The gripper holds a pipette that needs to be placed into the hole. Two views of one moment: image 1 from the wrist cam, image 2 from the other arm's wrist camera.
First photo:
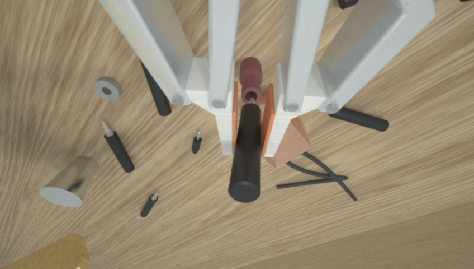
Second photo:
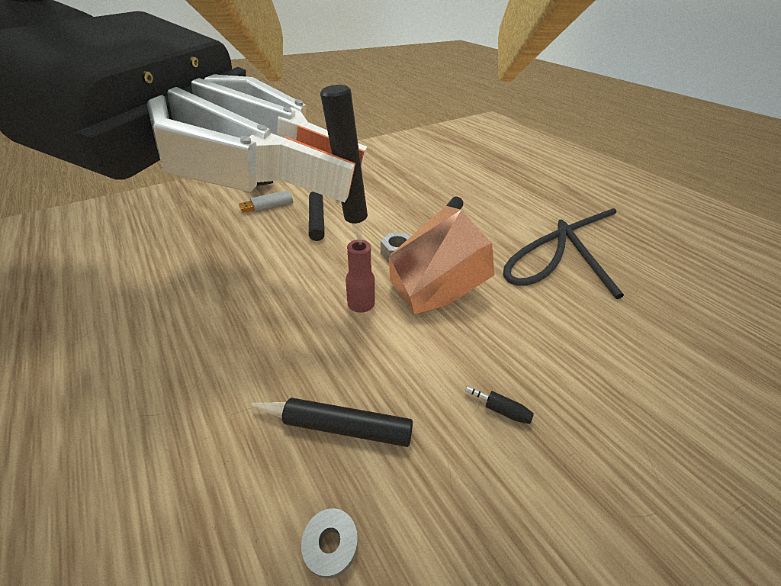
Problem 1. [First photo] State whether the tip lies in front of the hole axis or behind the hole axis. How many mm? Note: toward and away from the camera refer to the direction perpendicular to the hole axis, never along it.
behind, 1 mm
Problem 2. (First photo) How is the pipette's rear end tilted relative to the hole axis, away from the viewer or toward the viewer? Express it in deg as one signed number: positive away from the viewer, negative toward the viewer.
-6
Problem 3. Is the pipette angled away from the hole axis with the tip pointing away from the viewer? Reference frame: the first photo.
yes
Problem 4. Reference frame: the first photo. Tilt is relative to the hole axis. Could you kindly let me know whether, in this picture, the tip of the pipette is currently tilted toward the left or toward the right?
The tip is tilted toward the right.
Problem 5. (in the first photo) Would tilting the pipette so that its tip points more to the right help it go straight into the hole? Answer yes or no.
no
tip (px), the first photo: (252, 98)
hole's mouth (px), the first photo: (251, 96)
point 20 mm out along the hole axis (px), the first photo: (251, 111)
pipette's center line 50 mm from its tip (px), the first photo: (248, 137)
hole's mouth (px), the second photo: (359, 246)
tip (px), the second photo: (360, 243)
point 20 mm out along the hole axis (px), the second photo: (358, 219)
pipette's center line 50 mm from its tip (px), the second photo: (348, 170)
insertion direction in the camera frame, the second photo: [-0.04, 0.71, 0.70]
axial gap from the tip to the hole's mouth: 1 mm
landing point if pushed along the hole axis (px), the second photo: (360, 245)
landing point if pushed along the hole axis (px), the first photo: (252, 97)
